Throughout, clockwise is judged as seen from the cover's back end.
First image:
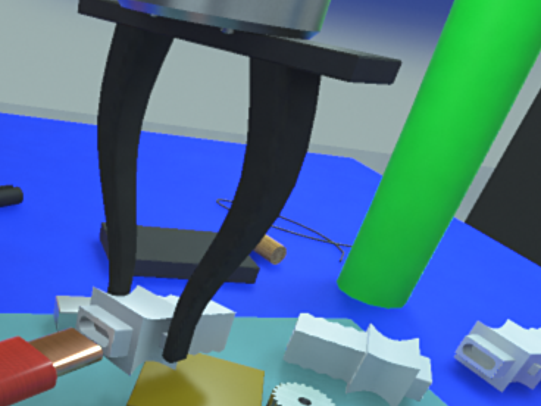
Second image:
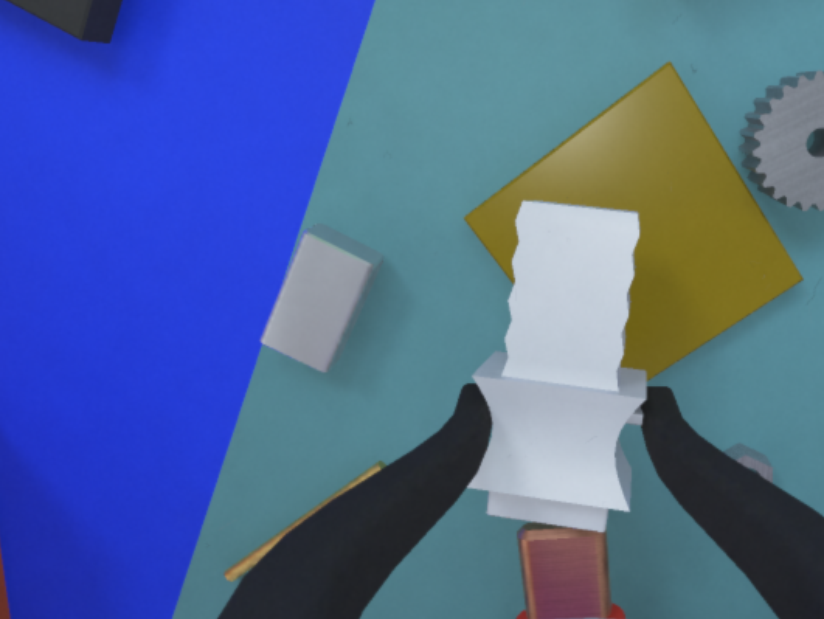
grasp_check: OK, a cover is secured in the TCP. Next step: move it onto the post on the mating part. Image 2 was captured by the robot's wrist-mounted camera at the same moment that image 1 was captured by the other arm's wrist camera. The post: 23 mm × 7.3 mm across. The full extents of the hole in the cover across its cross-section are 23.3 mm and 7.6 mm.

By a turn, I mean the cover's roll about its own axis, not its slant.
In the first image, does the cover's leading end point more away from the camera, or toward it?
Toward

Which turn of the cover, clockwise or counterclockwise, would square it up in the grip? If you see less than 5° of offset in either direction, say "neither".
Counterclockwise

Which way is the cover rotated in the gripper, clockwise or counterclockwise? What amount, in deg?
Clockwise, 6°
